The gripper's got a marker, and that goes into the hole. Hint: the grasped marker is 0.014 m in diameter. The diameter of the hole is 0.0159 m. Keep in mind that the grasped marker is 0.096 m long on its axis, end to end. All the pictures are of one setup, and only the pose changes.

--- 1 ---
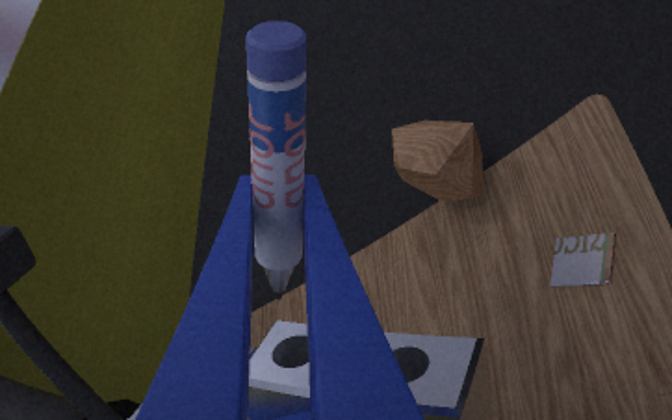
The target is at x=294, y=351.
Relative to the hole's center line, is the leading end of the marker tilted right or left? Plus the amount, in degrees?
11 degrees left
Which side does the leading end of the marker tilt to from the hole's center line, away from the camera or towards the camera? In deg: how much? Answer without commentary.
16 degrees away
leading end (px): x=278, y=298

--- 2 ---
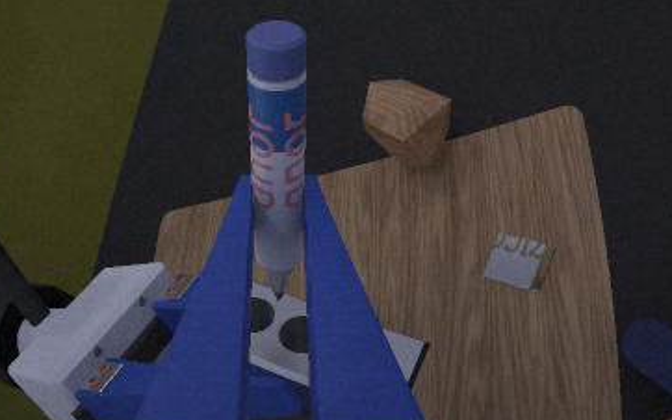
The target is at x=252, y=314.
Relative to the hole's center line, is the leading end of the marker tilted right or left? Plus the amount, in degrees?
0 degrees
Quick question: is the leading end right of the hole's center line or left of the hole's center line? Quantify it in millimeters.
9.1 mm right
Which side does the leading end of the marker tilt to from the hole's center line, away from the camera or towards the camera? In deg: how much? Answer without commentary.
0 degrees
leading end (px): x=278, y=298

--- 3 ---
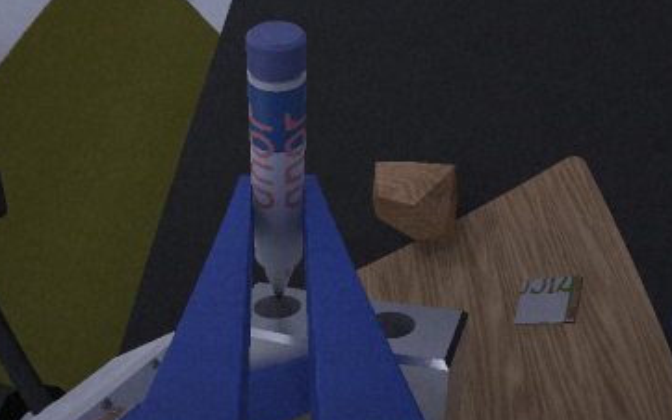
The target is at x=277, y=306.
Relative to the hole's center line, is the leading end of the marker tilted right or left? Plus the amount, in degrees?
2 degrees left
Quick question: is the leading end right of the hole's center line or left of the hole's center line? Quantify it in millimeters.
0.7 mm right
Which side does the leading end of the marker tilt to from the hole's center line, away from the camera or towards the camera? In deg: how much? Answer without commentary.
23 degrees away
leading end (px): x=278, y=298

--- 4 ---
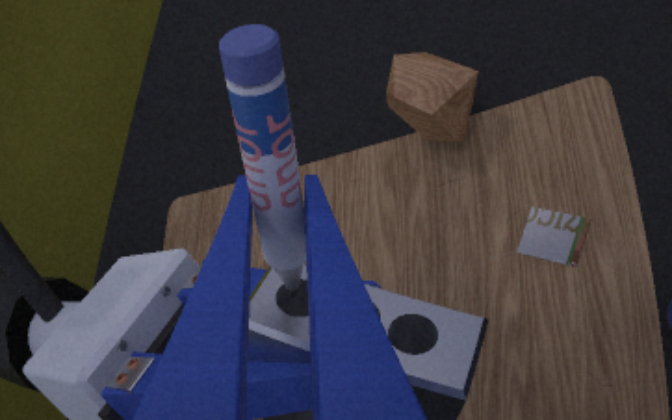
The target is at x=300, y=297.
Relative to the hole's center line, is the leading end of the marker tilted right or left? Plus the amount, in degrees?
7 degrees right
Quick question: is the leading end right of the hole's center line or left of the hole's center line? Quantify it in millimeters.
1.8 mm left
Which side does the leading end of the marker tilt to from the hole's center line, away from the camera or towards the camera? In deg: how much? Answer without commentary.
1 degree away
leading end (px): x=294, y=295

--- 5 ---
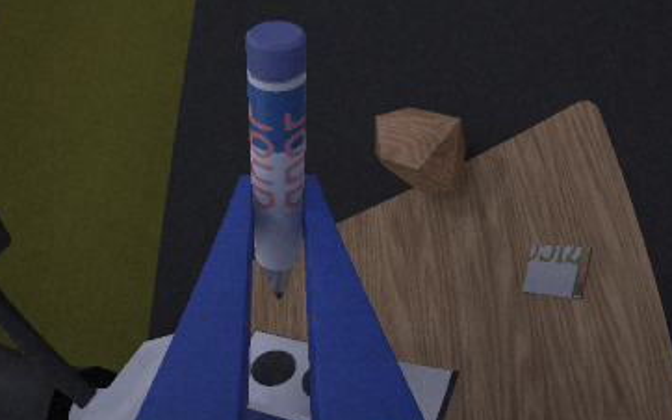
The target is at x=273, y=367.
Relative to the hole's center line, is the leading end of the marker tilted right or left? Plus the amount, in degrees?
9 degrees left
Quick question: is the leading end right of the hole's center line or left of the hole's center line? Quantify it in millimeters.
8.5 mm right
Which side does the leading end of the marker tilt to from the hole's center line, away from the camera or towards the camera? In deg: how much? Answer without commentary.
7 degrees away
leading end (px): x=278, y=298

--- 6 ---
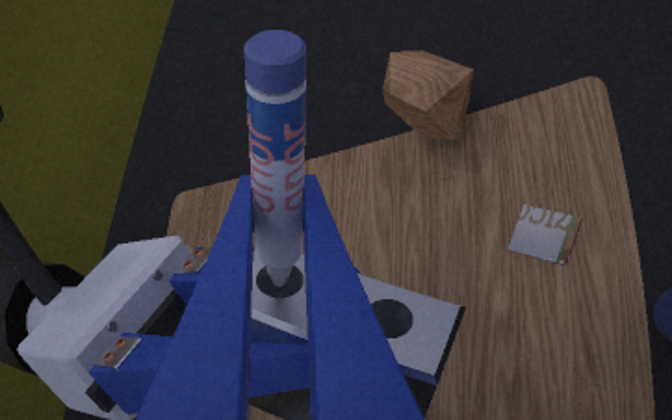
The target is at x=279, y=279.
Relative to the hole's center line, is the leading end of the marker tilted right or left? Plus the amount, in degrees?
0 degrees
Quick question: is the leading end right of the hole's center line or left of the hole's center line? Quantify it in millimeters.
0.1 mm left
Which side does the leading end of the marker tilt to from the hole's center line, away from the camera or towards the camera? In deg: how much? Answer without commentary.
5 degrees away
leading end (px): x=279, y=291
